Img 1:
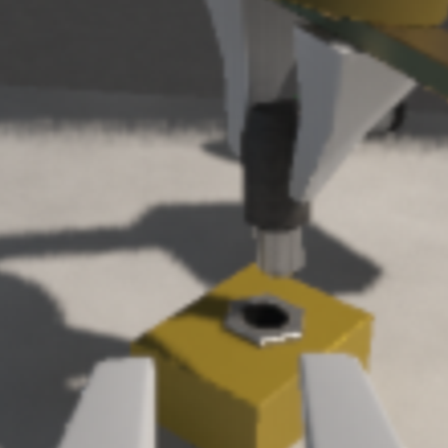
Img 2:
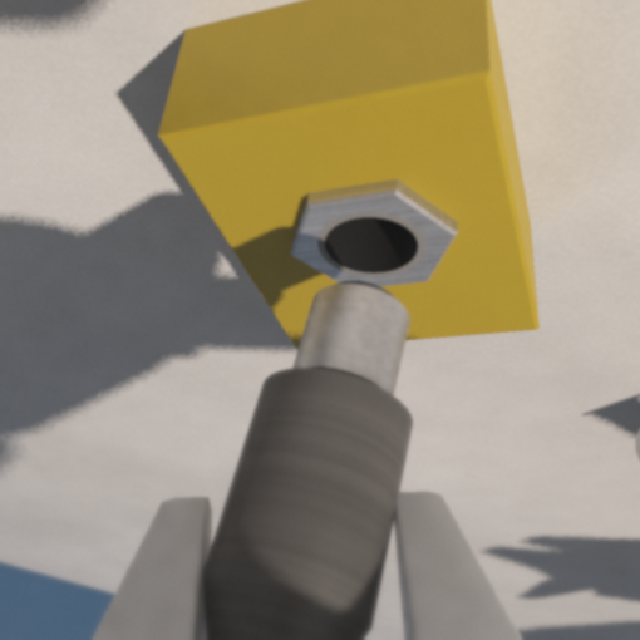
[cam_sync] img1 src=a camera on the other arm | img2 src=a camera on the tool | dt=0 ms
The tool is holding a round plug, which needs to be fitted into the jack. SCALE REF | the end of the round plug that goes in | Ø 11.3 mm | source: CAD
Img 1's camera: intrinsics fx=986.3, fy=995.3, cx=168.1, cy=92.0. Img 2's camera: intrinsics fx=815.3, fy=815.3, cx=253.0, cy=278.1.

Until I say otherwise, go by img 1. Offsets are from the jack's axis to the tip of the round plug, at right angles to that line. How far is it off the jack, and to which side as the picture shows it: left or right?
2.9 mm to the right
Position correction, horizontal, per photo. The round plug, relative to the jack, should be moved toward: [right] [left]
Left
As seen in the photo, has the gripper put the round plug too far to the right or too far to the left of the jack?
It has put it too far to the right.
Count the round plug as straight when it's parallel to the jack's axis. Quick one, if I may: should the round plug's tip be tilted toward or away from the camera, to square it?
Away
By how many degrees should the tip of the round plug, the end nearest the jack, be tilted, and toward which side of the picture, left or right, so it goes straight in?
6° to the left
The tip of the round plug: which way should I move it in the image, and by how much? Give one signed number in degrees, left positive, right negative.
6°
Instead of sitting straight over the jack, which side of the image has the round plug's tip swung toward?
Right
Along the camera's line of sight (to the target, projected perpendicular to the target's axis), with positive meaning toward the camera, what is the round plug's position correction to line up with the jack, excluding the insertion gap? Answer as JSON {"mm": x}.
{"mm": 3.1}
